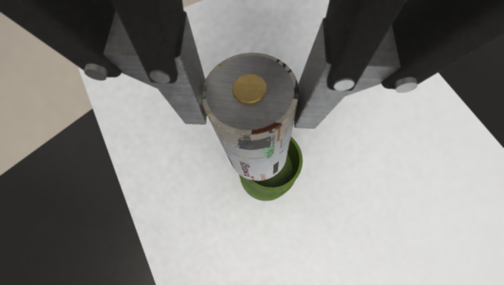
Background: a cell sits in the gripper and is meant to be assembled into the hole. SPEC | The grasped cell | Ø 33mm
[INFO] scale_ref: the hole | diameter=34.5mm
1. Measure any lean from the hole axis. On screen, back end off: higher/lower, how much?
Higher, 5°
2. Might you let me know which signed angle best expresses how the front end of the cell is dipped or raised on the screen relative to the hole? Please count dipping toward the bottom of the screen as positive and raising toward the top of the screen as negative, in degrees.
+5°
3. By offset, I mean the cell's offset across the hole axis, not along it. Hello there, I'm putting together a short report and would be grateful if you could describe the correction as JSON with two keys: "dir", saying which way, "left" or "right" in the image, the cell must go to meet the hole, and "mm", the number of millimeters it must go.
{"dir": "right", "mm": 8}
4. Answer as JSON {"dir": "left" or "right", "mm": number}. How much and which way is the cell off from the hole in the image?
{"dir": "left", "mm": 8}
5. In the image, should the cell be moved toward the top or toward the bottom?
Bottom
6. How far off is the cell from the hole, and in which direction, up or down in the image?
2 mm up
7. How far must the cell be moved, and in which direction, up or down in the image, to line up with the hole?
2 mm down
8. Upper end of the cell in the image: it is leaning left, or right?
left
